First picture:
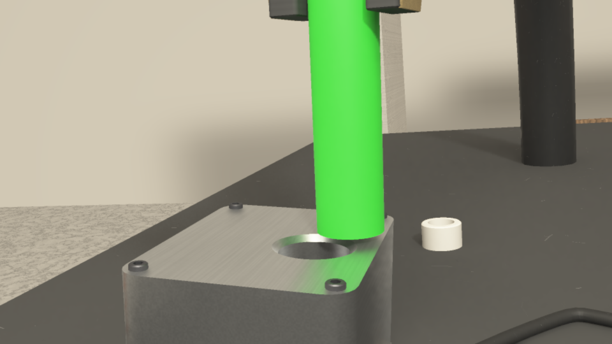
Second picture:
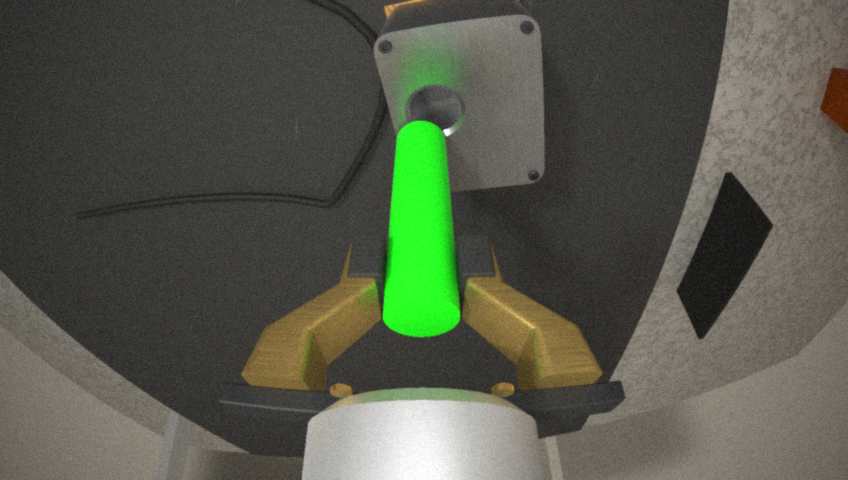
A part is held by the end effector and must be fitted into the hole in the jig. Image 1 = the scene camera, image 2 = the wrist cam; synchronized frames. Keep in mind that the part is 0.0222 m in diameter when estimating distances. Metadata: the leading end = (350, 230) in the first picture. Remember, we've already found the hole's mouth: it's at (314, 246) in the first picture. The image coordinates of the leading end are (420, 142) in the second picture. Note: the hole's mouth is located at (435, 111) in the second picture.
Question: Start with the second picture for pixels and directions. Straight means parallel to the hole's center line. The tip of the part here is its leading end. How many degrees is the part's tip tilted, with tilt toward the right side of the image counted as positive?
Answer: -3°
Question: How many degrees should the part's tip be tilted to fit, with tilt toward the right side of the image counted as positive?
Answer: 3°
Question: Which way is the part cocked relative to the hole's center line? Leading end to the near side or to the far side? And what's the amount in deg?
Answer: 0°
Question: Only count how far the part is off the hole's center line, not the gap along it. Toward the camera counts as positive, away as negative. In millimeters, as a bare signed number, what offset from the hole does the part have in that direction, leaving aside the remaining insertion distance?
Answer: -15.0
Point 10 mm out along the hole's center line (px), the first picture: (314, 215)
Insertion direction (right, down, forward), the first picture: [0.00, 0.98, 0.18]
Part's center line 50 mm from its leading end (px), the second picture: (421, 216)
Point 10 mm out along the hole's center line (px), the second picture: (434, 122)
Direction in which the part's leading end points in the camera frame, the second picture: [-0.01, -0.72, 0.69]
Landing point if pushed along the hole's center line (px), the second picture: (421, 139)
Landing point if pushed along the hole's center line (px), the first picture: (350, 236)
